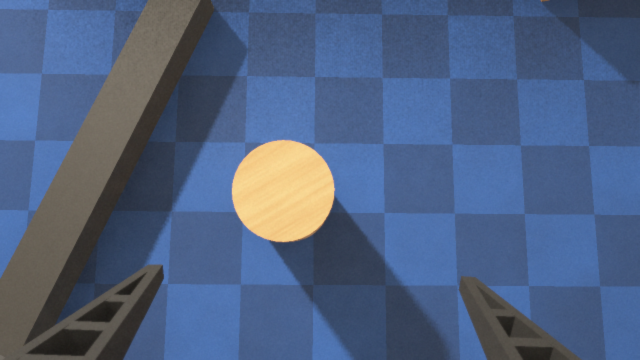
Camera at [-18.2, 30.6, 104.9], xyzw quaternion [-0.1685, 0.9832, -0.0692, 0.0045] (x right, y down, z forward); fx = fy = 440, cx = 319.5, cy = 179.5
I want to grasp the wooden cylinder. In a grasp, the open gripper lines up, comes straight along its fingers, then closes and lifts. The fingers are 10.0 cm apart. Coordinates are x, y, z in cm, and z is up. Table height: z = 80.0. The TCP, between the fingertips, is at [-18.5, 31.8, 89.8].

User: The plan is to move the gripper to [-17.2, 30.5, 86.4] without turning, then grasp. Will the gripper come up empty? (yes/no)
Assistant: yes
